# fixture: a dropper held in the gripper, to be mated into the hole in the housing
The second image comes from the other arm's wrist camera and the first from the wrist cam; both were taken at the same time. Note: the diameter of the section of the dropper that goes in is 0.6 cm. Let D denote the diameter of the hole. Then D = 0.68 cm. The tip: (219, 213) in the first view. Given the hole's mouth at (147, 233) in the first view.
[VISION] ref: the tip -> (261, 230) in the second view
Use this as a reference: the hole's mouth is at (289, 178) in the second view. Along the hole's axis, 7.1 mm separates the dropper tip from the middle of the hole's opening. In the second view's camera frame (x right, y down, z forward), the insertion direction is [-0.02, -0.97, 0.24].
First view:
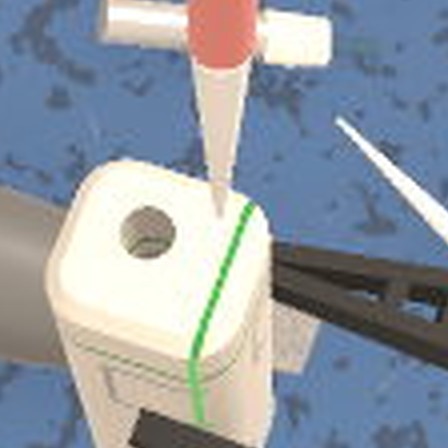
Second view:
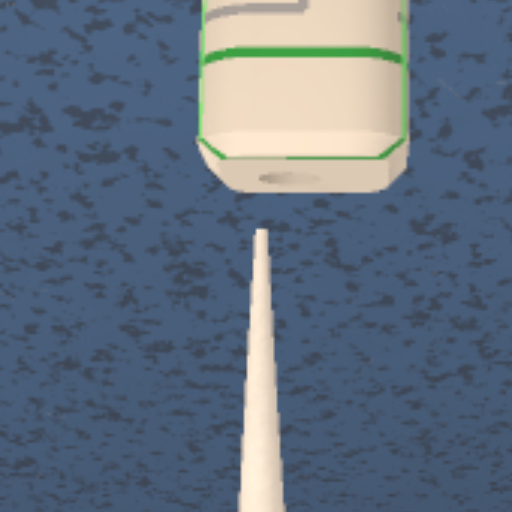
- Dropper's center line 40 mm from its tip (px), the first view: (221, 55)
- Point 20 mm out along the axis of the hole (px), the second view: (289, 364)
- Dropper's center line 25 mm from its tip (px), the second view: (261, 477)
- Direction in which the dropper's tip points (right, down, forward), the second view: [-0.02, -0.96, 0.27]
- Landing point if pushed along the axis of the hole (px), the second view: (262, 162)
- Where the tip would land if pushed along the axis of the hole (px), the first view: (221, 237)

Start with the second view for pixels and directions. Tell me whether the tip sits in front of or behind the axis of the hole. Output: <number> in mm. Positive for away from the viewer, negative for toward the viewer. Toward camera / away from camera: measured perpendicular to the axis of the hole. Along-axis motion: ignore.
-8

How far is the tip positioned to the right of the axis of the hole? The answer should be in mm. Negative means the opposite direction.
-3
